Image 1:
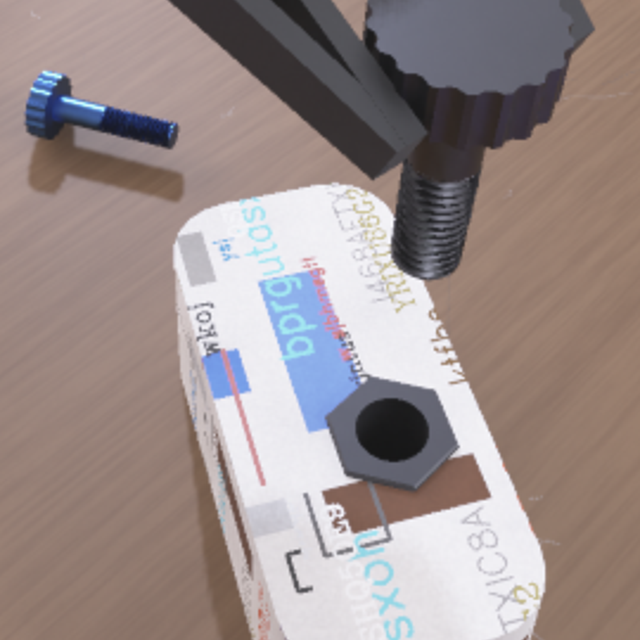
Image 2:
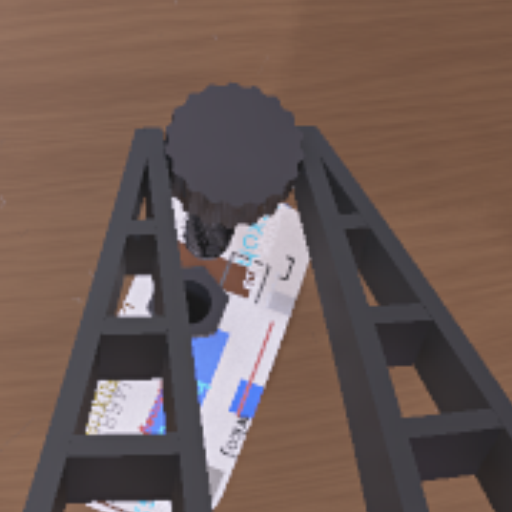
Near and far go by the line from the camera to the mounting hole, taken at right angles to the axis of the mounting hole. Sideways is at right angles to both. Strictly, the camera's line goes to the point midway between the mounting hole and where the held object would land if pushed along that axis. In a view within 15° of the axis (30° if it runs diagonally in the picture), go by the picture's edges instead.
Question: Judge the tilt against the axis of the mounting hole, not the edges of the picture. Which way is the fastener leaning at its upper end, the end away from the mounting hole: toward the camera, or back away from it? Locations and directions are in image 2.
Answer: Back away from it

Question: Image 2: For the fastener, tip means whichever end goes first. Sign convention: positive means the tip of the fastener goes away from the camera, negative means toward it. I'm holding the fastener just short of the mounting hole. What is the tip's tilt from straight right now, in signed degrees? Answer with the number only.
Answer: -2

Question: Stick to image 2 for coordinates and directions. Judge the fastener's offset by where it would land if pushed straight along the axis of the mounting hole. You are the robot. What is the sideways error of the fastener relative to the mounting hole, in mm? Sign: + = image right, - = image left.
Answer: -1.6 mm

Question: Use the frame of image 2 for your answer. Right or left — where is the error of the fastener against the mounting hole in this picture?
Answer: Left

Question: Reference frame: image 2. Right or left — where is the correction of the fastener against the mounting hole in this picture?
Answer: Right

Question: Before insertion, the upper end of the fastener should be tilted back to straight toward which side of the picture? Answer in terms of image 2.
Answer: Right

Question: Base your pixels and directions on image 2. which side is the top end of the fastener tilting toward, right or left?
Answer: left
